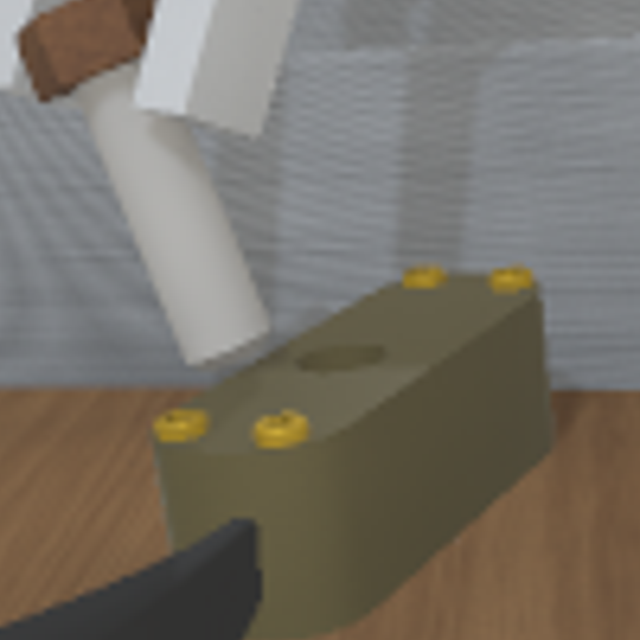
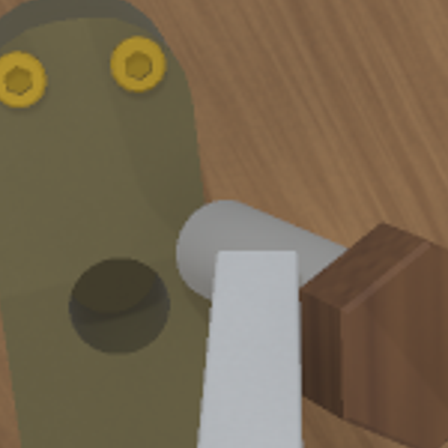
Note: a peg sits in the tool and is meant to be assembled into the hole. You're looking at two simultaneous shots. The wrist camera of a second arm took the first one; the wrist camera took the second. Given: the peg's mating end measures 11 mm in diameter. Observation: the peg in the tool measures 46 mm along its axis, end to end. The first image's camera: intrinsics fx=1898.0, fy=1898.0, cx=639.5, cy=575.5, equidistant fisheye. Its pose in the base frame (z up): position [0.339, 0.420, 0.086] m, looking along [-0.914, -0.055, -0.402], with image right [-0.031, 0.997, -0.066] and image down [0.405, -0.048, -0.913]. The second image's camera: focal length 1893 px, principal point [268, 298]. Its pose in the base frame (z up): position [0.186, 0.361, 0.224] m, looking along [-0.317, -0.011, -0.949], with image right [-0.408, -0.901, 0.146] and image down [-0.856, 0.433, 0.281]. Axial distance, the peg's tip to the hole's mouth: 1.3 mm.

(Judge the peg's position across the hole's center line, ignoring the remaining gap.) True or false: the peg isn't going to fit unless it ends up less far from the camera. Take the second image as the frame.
False

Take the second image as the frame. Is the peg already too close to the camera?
Yes

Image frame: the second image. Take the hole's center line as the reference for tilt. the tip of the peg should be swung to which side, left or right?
right
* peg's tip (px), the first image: [235, 359]
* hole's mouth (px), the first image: [341, 358]
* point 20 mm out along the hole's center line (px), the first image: [322, 194]
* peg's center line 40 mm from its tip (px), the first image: [108, 49]
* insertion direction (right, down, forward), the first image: [0.07, 0.91, 0.40]
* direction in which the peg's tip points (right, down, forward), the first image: [0.35, 0.90, 0.28]
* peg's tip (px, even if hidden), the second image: [215, 246]
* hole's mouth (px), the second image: [119, 306]
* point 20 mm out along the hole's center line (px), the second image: [133, 362]
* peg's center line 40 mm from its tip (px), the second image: [396, 334]
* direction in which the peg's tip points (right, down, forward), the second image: [-0.44, -0.23, 0.87]
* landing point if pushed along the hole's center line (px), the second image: [214, 243]
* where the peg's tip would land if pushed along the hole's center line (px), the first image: [236, 369]

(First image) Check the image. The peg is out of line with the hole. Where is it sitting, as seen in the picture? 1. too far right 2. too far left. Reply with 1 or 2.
2

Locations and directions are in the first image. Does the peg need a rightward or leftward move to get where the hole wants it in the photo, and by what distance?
Rightward, 13 mm
